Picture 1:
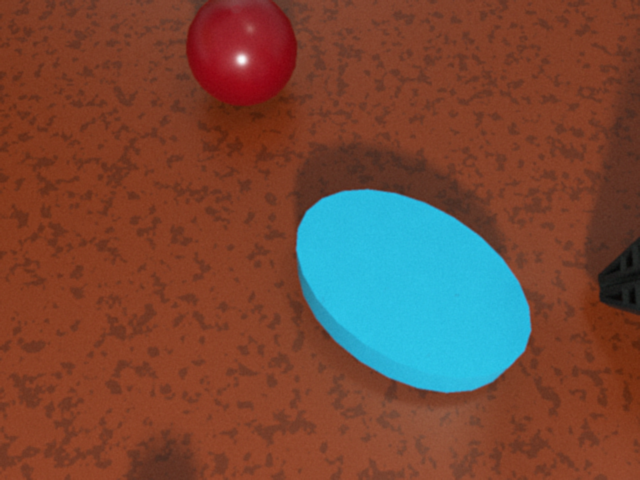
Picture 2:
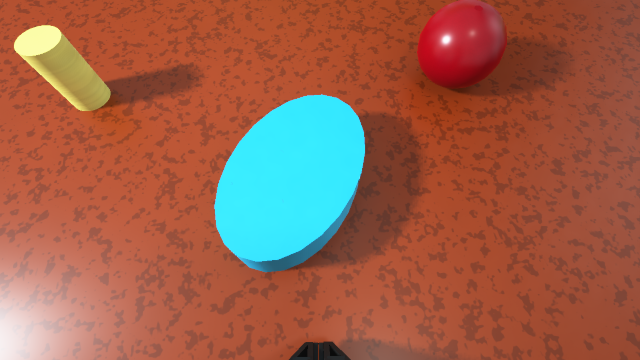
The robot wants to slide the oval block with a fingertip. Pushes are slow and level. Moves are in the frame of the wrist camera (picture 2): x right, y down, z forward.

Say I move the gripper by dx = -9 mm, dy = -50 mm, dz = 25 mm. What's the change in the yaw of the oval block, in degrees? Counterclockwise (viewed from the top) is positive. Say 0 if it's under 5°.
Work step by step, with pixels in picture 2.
The push goes from (318, 349) to (301, 229).
In picture 2, it goes mostly up.
The center of mass is at (295, 178).
The push's line passes through the center of mass.
Pushing up, through the center of mass, slides it with almost no turn.
Answer: 0
